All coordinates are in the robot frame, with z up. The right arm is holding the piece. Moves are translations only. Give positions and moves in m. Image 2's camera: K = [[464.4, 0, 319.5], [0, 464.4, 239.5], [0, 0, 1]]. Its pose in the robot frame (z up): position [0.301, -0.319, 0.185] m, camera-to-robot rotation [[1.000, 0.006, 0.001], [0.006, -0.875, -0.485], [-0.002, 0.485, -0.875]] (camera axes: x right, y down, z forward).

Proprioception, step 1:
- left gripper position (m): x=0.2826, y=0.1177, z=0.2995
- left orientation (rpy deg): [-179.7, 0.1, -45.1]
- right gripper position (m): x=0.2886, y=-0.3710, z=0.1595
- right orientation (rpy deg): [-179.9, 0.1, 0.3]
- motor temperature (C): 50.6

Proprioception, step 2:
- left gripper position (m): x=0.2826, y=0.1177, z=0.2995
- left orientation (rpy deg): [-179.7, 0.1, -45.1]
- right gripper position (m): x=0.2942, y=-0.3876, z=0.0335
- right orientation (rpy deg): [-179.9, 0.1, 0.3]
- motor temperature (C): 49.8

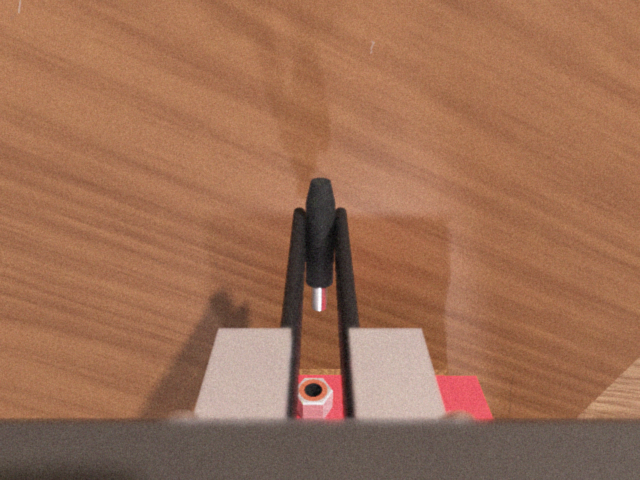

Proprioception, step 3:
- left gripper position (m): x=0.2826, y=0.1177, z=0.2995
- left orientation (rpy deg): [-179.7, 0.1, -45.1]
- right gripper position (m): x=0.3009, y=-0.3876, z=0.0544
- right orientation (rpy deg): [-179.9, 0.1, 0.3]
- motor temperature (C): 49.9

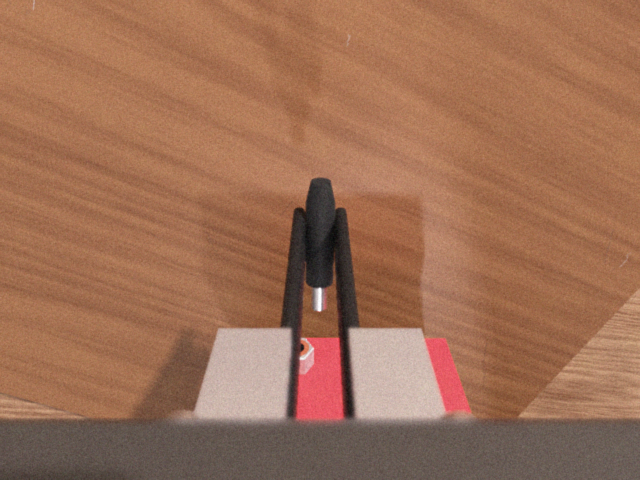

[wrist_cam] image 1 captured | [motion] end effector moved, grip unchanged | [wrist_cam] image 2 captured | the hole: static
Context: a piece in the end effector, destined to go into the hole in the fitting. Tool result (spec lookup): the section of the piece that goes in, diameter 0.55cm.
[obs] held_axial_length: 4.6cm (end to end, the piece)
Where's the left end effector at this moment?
x=0.2826, y=0.1177, z=0.2995
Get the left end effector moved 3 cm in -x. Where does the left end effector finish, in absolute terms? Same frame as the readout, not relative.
x=0.2526, y=0.1177, z=0.2995
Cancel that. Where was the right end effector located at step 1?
x=0.2886, y=-0.3710, z=0.1595
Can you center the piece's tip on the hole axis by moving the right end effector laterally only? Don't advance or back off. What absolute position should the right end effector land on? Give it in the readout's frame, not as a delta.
x=0.2924, y=-0.3876, z=0.0460
